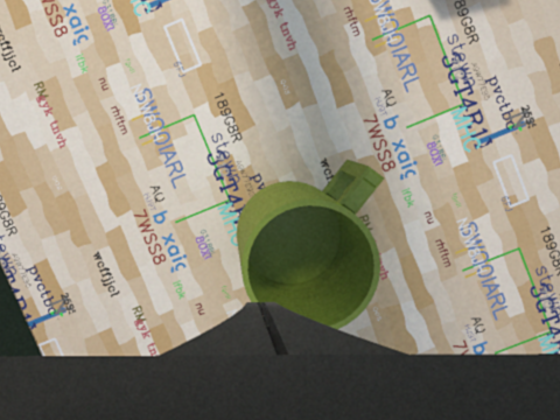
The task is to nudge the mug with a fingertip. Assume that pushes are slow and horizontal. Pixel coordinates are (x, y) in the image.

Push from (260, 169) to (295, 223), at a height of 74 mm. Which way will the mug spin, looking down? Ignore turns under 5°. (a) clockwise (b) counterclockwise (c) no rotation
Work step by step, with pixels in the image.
In the image, it goes mostly down.
The center of mass is at (302, 239). Projected to the push's height, it's at (313, 254).
The push's line passes through the center of mass.
Pushing down, through the center of mass, slides it with almost no turn.
Answer: c
